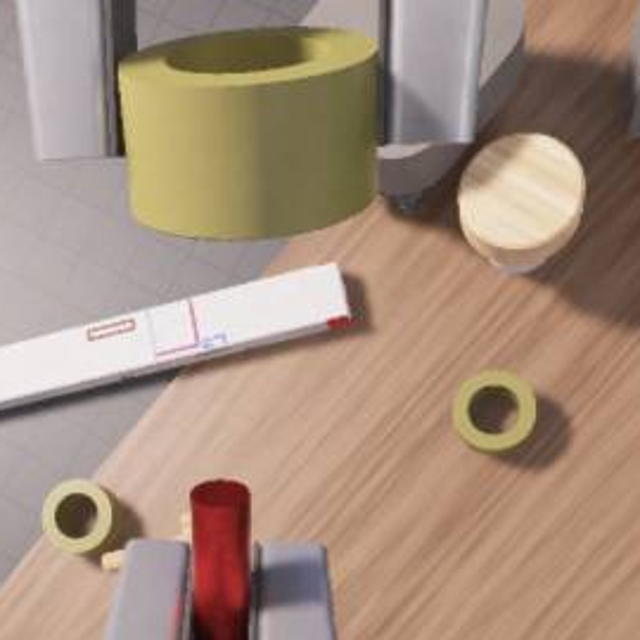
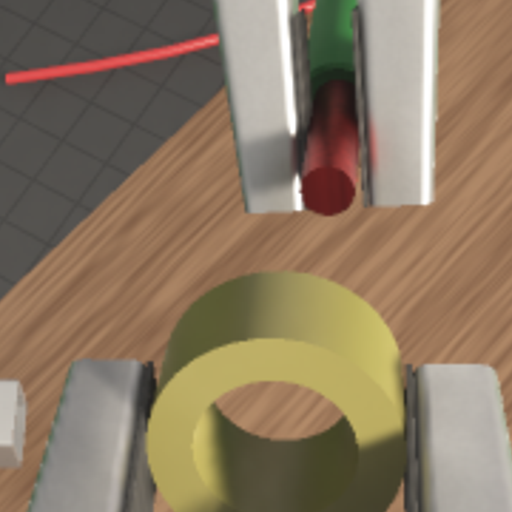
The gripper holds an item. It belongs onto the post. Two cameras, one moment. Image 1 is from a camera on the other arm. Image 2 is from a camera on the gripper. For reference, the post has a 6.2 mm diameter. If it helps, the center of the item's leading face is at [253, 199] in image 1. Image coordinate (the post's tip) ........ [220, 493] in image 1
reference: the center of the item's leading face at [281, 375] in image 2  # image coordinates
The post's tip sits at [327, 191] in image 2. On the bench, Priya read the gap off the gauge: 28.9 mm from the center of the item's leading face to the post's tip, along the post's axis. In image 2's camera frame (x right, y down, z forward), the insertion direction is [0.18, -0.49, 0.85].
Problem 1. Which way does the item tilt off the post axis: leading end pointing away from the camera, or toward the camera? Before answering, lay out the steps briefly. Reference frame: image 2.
Leading end at [281, 375]
10 mm back along its center line: [276, 431]
If it were straight, that would be at [273, 436]
The difference has a component of 5.8 px toward the camera
At about 8.8 px/mm, that's 5.8 / 8.8 = 0.7 mm
Its rear end leans asin(0.7 / 10) = 4° that way, so its leading end points away from the camera
So: Away

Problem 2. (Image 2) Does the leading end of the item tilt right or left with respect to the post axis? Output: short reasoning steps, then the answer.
Leading end at [281, 375]
10 mm back along its center line: [276, 431]
If it were straight, that would be at [273, 436]
The difference has a component of 3.1 px right
At about 10.99 px/mm, that's 3.1 / 10.99 = 0.3 mm
Its rear end leans asin(0.3 / 10) = 2° that way, so its leading end points left
So: Left

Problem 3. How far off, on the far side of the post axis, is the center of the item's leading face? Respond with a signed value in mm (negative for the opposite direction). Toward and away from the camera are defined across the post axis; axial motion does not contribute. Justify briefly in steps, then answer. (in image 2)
Image 2: leading end at [281, 375], post at [327, 191]
Image 1: leading end at [253, 199], post at [220, 493]
Let g be the gap along the axis, d the offset away from image 2's camera, and s the offset to the right in image 2
s ≈ -2.1 mm
In image 2 it looks 18.3 mm out along the axis: 0.46 g + 0.89 d + 0.01 s = 18.3
In image 1 it looks 27.9 mm out along the axis: 0.88 g + 0.45 d + 0.13 s = 27.9
Solving: g = 29.2 mm, d = 5.5 mm
So: +5.5
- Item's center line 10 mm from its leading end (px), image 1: [248, 92]
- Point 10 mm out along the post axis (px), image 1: [218, 403]
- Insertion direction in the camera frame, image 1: [0.05, 0.89, 0.45]
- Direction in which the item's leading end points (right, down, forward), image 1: [0.10, 0.86, 0.50]
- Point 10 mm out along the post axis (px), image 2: [321, 234]
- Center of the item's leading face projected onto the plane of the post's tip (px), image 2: [302, 234]
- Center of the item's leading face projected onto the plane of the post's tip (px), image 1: [253, 470]

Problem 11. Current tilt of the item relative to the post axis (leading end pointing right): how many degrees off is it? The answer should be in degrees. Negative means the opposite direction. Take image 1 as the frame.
+2

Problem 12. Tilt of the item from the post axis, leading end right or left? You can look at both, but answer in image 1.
Right
